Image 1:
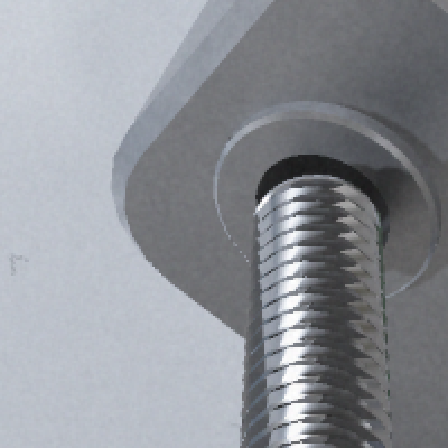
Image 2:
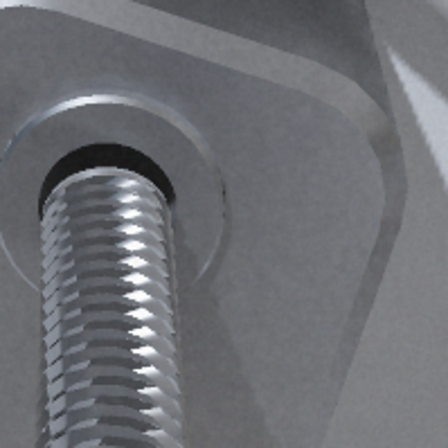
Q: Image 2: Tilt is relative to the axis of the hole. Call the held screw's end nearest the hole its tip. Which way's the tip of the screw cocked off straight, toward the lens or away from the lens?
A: Toward

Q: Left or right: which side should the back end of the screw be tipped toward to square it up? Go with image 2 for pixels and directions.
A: Left

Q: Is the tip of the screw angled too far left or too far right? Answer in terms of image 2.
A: Too far left

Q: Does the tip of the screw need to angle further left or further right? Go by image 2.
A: Further right
